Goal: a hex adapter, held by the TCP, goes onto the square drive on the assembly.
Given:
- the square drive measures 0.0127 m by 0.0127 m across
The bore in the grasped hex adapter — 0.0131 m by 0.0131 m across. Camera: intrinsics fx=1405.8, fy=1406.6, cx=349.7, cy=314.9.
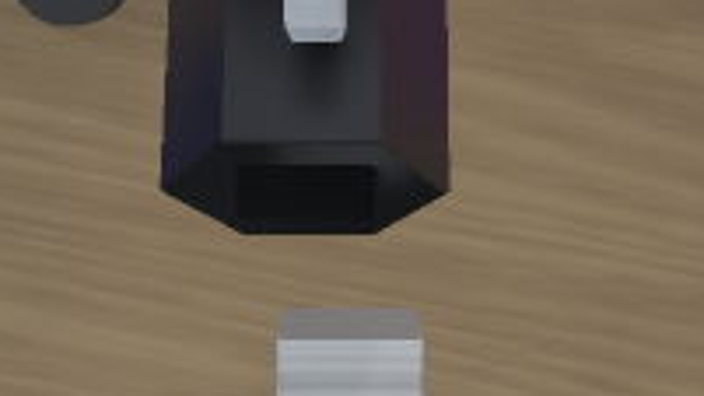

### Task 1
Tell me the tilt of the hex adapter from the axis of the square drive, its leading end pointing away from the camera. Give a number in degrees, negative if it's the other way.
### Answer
-29
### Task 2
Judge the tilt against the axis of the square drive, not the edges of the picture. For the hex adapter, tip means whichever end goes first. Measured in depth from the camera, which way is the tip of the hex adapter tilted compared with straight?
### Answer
Toward the camera
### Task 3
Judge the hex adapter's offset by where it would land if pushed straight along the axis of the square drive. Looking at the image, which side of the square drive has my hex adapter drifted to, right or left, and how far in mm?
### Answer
Left, 4.0 mm
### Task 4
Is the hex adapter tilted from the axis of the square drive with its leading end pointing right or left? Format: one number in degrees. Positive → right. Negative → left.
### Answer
-1
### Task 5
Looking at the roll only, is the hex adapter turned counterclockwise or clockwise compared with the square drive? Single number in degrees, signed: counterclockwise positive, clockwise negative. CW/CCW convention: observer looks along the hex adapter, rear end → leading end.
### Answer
0
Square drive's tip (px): [350, 323]
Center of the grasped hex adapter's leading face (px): [304, 193]
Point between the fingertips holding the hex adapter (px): [337, 36]
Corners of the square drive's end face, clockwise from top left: [283, 308], [417, 308], [424, 339], [276, 339]
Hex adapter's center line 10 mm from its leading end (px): [306, 90]
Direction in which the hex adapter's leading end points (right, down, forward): [-0.01, 0.96, -0.29]
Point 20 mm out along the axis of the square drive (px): [350, 99]
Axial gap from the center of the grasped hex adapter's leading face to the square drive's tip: 11.8 mm
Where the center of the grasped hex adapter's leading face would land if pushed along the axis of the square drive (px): [305, 323]
